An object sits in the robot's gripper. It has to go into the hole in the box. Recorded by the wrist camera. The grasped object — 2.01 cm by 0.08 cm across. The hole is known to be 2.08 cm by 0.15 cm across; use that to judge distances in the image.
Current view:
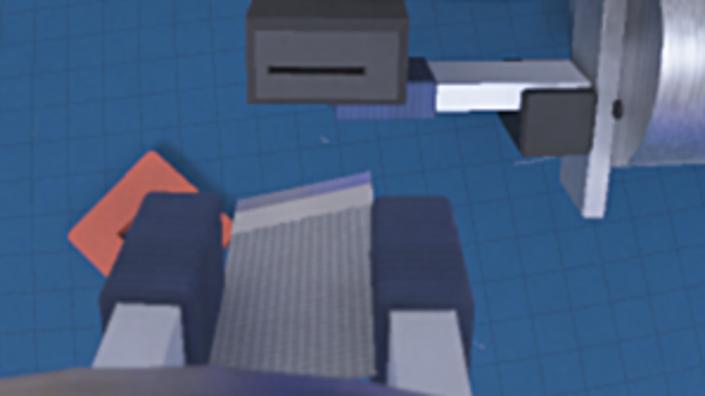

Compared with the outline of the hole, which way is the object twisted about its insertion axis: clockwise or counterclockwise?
It's twisted counterclockwise.
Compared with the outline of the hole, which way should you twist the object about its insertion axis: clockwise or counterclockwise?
Twist it clockwise.
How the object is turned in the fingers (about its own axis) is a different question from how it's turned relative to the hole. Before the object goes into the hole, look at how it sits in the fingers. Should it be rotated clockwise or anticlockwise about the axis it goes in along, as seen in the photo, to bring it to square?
It should be rotated clockwise.
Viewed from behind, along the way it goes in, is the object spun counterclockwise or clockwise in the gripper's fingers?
counterclockwise
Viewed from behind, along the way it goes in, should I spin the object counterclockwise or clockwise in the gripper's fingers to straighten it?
clockwise
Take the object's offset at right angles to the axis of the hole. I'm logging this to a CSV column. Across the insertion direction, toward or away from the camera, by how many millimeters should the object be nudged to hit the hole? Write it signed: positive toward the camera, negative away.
-4
